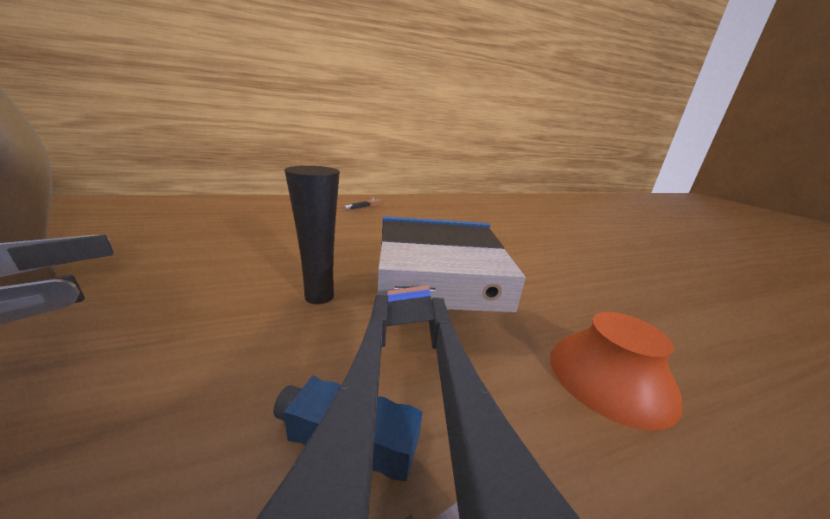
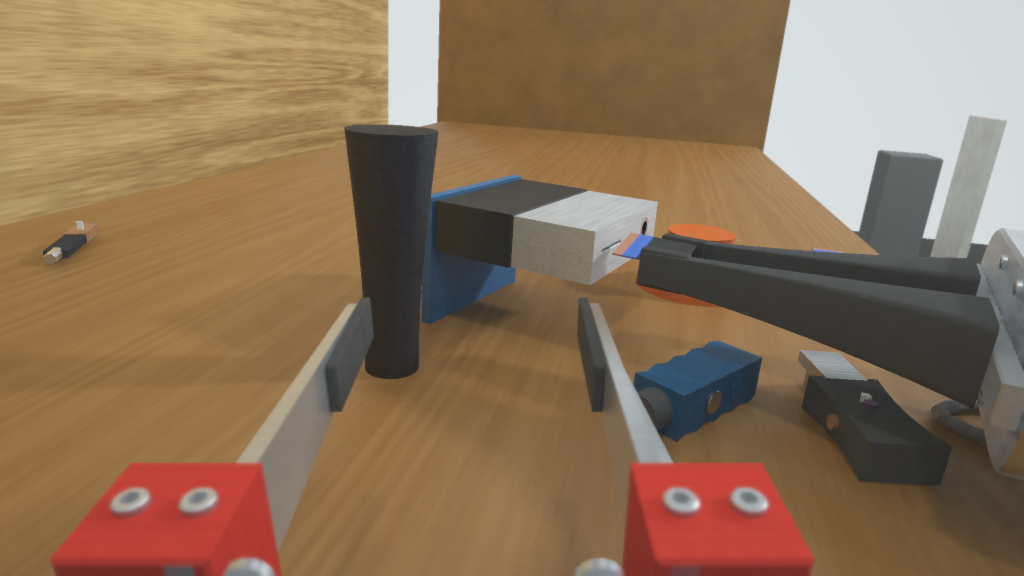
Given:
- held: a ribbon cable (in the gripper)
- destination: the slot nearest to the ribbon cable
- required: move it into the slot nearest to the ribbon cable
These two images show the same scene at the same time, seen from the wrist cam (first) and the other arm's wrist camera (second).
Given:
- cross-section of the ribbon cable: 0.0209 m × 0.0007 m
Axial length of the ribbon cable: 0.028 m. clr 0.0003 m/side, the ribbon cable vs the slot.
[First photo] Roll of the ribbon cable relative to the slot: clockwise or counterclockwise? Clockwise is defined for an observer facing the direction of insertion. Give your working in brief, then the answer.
Across its leading end, its midline runs from (388, 291) to (428, 285)
Matched to the slot, that would run from (388, 287) to (428, 289)
So it's rolled about 12° counterclockwise
So: Counterclockwise
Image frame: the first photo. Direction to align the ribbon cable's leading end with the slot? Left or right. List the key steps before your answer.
Leading end at (408, 288), slot at (415, 288)
Gap along the axis ≈ 5.8 mm
Pushed straight in, it lands at (408, 282)
Its miss has a component of 6.5 px left
Scale that way ≈ 1.91 px/mm
Offset = 6.5 / 1.91 = 3.4 mm
So: Right
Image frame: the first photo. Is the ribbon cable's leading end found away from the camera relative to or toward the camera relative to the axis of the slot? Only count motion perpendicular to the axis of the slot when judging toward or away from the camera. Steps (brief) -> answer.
The first photo: leading end at (408, 288), slot at (415, 288)
The second photo: leading end at (621, 243), slot at (611, 246)
Let g be the gap along the axis, d the offset away from the first photo's camera, and s the offset to the right in the first photo
s ≈ -3.4 mm
In the first photo it looks -0.2 mm out along the axis: 0.52 g + 0.86 d + 0.02 s = -0.2
In the second photo it looks 3.9 mm out along the axis: 0.94 g + 0.13 d + 0.31 s = 3.9
Solving: g = 5.8 mm, d = -3.6 mm
So: Toward
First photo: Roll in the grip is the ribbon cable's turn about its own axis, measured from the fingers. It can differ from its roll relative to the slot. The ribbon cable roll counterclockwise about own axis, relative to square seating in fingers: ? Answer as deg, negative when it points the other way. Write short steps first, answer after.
Across its leading end, its midline runs from (388, 291) to (428, 285)
Square in the fingers, that would run from (388, 287) to (428, 289)
So it's rolled about 12° counterclockwise
So: 12
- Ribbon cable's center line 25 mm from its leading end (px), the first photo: (410, 318)
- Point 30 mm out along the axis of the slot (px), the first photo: (418, 323)
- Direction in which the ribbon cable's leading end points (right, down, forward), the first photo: [-0.04, -0.41, 0.91]
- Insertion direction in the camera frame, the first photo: [-0.04, -0.42, 0.91]
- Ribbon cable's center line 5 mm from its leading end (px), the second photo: (633, 245)
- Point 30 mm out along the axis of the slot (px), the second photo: (681, 260)
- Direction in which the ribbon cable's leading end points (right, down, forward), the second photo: [-0.87, -0.21, 0.46]
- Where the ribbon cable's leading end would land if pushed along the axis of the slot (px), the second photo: (608, 240)
